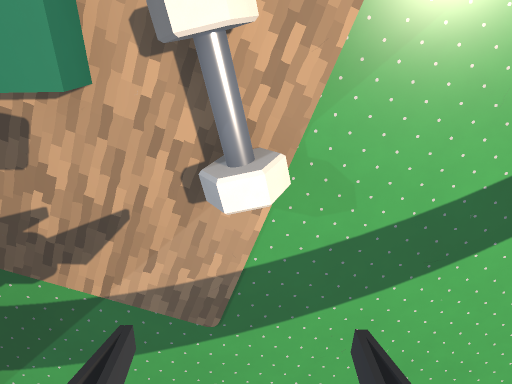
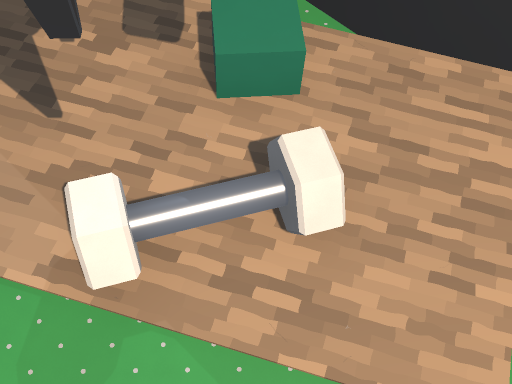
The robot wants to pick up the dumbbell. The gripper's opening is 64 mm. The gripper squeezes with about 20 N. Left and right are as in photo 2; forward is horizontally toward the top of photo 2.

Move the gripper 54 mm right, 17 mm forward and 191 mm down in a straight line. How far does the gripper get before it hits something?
All the way
